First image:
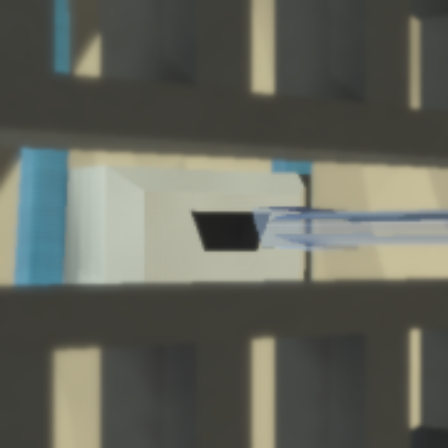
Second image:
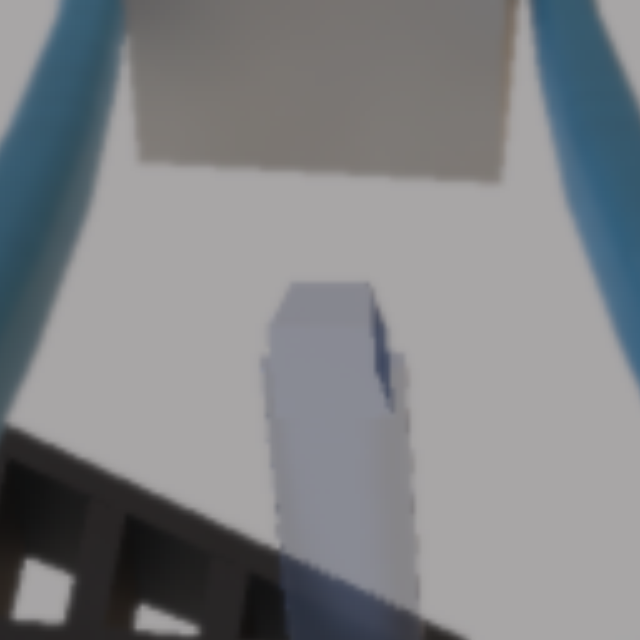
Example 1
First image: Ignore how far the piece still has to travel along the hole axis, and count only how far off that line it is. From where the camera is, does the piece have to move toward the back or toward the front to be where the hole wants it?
back
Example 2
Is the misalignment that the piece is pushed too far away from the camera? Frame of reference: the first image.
No
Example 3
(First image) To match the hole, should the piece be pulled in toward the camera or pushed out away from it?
Pushed out
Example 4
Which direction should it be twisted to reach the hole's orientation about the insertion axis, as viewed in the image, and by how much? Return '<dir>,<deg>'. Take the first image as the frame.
counterclockwise,4
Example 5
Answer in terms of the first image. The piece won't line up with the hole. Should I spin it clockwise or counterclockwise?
Spin it 4° counterclockwise.
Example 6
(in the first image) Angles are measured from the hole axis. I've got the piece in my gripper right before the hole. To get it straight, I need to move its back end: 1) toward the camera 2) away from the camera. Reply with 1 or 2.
1
